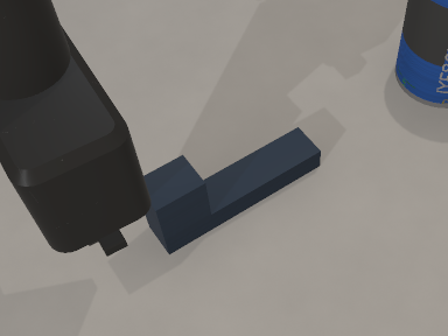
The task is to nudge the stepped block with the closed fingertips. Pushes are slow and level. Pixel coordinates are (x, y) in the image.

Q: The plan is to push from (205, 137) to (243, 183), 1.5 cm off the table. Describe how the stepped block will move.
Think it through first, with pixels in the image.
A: In the image, it goes mostly down.
The center of mass is at (215, 191).
The push's line passes right of the center of mass.
Pushing down, right of the center of mass, turns it clockwise.
Answer: It slides, and turns clockwise by about 25° (seen from above).
